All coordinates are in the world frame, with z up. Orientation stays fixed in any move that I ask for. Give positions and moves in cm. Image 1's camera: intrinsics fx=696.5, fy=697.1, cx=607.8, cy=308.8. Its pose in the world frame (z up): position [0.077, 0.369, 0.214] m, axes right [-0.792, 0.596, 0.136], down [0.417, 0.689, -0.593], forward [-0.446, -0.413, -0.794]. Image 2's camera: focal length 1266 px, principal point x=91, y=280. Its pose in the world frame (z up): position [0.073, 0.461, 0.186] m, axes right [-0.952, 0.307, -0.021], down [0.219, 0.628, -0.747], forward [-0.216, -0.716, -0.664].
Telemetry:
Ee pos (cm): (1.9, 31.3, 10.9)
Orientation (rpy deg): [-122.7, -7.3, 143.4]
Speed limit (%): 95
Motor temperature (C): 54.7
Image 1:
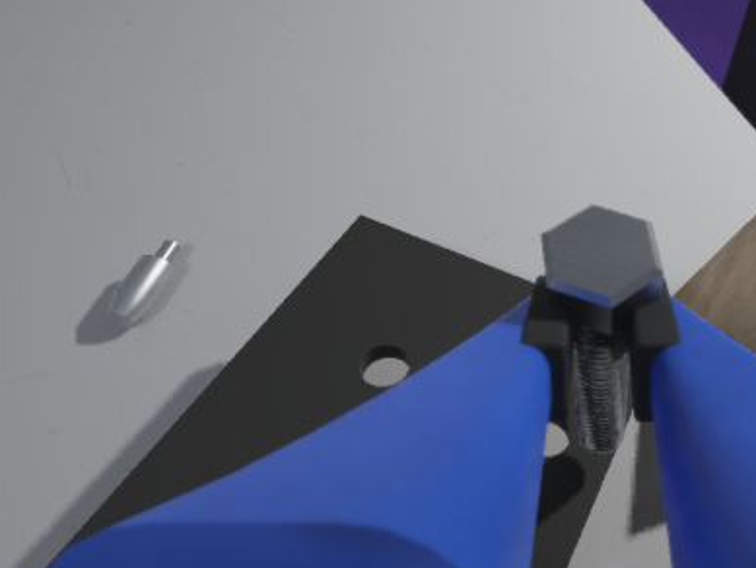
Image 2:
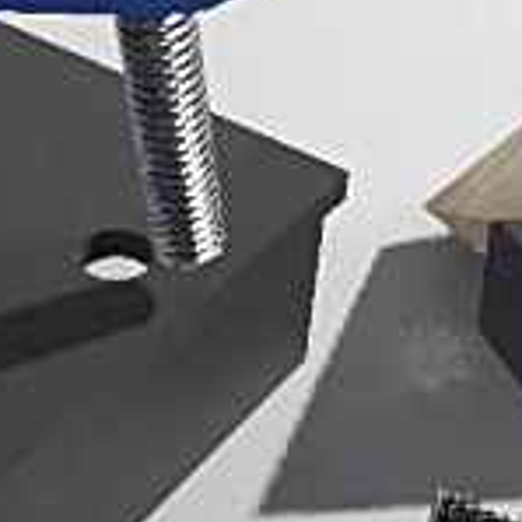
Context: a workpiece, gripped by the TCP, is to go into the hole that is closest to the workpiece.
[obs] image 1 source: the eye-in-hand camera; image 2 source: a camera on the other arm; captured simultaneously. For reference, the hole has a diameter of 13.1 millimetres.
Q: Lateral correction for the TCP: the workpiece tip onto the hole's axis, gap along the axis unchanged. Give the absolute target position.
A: (2.8, 30.2, 10.9)
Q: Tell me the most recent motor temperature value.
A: 54.7 C
